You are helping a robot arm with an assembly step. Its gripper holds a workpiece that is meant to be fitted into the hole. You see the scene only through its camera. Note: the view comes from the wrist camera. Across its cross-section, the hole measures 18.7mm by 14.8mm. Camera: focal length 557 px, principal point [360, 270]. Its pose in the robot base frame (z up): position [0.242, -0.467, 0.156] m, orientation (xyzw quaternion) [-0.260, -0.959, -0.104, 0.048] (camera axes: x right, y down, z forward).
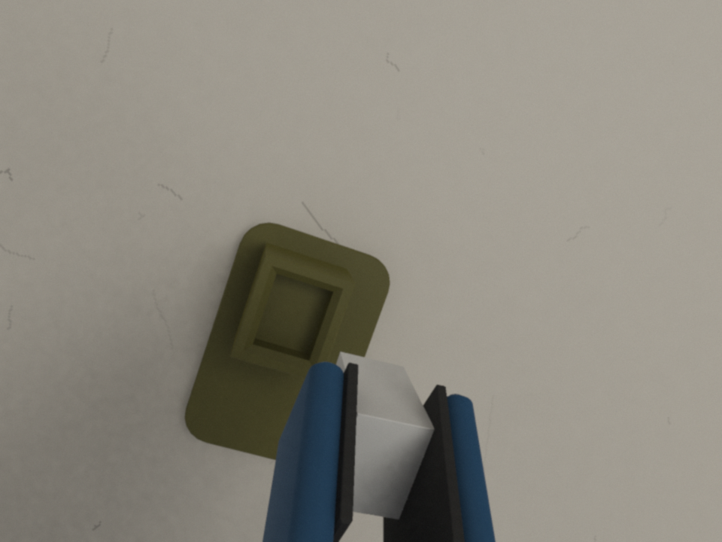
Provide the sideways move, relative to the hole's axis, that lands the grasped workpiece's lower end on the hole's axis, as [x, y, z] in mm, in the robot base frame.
[7.0, -8.9, 0.0]

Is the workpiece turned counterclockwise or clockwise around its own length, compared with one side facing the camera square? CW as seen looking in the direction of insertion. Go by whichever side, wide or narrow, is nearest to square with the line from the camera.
clockwise

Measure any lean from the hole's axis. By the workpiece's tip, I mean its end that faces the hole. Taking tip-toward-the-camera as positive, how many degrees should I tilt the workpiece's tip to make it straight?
-6.5 degrees

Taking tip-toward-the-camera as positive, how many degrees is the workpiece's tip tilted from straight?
6.5 degrees

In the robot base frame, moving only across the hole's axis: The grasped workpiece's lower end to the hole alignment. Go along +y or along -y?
-y

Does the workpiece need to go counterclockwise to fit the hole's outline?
No

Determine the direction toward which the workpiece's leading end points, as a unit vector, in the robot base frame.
[-0.05, -0.10, -0.99]

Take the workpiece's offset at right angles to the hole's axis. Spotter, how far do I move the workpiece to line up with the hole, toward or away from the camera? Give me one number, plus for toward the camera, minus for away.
+6.4 mm

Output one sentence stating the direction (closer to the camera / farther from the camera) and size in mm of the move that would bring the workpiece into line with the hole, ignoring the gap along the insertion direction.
Move it 6.4 mm closer to the camera.
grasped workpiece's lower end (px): [358, 398]
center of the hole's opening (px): [293, 319]
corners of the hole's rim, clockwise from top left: [276, 274], [334, 293], [309, 363], [252, 346]
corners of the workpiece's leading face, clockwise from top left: [340, 351], [403, 366], [375, 441], [314, 429]
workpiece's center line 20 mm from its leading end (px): [378, 466]
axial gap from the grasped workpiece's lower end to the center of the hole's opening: 39.7 mm
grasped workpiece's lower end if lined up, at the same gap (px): [299, 378]
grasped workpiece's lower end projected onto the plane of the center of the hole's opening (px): [335, 334]
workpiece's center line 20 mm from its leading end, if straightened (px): [378, 452]
